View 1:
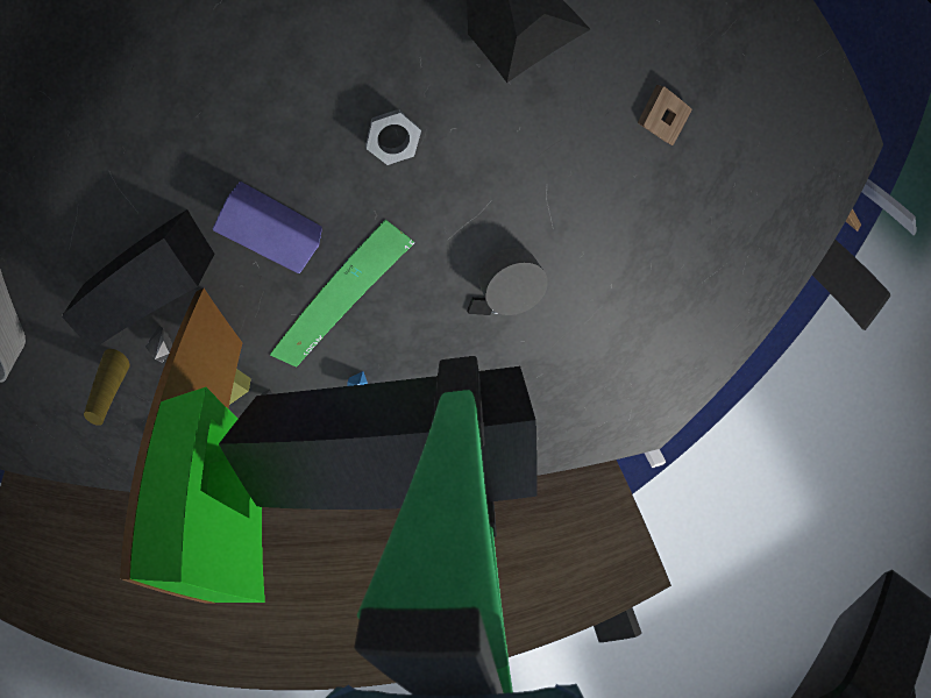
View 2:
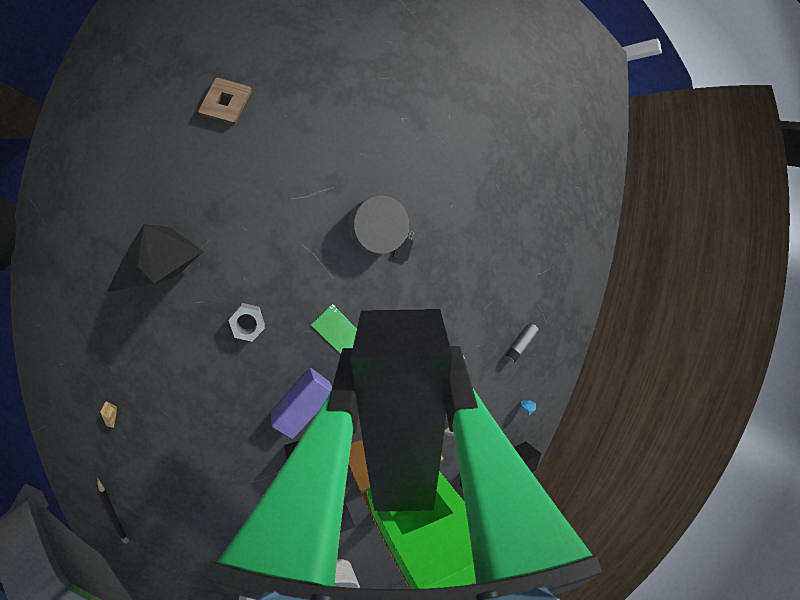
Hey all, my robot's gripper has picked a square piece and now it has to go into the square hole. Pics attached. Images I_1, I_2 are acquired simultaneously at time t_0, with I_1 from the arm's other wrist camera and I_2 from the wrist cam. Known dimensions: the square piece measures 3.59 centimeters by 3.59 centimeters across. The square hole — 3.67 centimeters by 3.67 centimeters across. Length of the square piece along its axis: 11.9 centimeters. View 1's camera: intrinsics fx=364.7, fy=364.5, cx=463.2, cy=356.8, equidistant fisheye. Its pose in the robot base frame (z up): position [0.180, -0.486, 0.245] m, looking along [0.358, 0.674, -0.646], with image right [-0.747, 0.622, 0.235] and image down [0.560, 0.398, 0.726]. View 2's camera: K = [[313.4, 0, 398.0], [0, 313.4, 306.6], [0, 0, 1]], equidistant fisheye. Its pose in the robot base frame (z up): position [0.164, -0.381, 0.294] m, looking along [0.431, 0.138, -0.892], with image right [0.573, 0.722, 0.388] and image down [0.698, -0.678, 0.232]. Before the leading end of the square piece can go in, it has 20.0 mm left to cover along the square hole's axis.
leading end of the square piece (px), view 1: (255, 450)
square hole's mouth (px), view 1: (229, 470)
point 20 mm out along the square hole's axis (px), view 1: (261, 463)
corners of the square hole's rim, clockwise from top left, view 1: (211, 418), (252, 454), (249, 518), (200, 490)
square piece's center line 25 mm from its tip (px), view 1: (301, 449)
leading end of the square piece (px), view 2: (403, 487)
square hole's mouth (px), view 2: (416, 505)
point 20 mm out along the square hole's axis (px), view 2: (414, 488)
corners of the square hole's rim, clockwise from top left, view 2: (381, 497), (428, 479), (453, 513), (402, 534)
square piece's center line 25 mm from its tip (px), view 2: (403, 466)
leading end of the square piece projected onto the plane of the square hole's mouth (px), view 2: (406, 505)
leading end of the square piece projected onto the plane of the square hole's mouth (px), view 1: (222, 457)
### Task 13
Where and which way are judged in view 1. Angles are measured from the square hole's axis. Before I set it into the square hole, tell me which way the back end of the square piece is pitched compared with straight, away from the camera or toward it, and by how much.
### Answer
Toward the camera by 5.6°
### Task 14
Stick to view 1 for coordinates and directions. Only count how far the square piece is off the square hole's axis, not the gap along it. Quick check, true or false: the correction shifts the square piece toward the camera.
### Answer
False
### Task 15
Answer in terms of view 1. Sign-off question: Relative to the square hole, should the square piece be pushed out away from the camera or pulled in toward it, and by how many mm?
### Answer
Out away from the camera, 3 mm
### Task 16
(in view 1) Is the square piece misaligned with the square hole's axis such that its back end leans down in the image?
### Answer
yes
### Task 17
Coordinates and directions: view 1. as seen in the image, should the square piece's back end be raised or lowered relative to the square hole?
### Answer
it should be raised.
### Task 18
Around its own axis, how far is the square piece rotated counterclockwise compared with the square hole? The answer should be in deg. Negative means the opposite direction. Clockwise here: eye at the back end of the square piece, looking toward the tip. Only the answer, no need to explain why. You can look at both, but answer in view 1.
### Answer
-23.4
